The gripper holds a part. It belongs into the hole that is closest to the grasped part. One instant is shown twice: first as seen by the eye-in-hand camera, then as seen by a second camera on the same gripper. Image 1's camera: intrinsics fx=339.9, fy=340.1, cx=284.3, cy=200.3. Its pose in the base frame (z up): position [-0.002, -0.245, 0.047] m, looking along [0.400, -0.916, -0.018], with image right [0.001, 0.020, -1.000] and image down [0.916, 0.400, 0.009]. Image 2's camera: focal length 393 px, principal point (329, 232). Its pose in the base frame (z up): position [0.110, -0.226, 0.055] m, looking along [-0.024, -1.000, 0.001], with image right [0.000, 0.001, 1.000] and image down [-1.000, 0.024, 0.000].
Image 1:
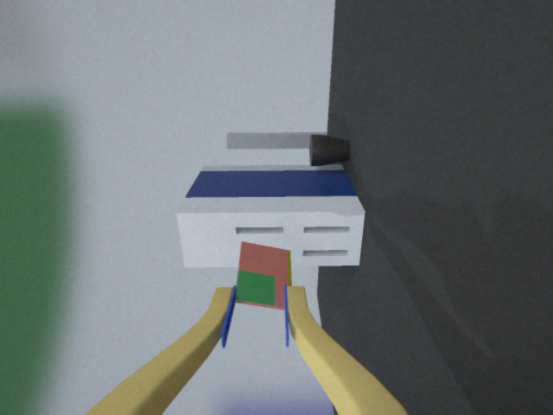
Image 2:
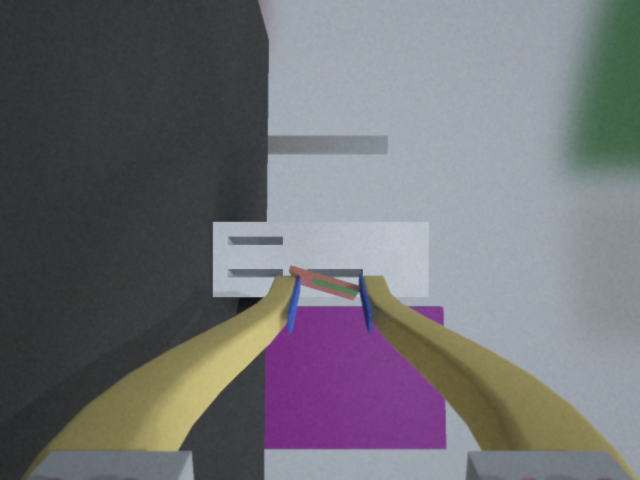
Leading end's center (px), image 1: (265, 247)
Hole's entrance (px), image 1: (259, 230)
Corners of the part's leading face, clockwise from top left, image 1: (241, 240), (290, 250), (289, 252), (240, 243)
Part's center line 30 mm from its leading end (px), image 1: (264, 301)
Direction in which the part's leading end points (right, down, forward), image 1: [-0.02, -0.64, 0.77]
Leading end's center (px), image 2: (325, 289)
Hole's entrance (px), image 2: (335, 273)
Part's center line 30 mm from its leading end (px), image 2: (324, 279)
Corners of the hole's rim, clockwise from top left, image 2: (307, 268), (362, 268), (362, 277), (307, 277)
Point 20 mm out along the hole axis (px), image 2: (335, 278)
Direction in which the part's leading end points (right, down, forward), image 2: [0.00, 0.26, 0.97]
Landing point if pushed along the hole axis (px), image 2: (325, 282)
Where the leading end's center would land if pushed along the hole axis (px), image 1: (267, 223)

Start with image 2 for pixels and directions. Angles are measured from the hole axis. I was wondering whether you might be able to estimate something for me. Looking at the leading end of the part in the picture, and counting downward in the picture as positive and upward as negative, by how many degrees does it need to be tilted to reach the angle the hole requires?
-15°

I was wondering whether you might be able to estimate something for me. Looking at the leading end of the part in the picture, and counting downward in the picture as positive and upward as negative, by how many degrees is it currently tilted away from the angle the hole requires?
+15°

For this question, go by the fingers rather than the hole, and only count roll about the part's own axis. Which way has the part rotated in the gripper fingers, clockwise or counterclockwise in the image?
Clockwise

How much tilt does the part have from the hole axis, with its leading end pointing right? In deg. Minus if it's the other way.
0

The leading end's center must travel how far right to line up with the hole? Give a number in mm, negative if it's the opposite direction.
4

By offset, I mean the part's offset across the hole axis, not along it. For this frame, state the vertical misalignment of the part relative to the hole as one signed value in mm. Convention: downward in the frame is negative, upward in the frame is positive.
-4 mm

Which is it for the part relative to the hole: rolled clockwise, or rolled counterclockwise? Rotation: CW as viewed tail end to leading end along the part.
Clockwise

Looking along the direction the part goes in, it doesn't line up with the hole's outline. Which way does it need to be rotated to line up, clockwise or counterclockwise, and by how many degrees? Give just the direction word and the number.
counterclockwise 17

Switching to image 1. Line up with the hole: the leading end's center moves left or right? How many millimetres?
Left, 4 mm

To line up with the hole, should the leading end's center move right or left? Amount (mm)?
Left, 4 mm
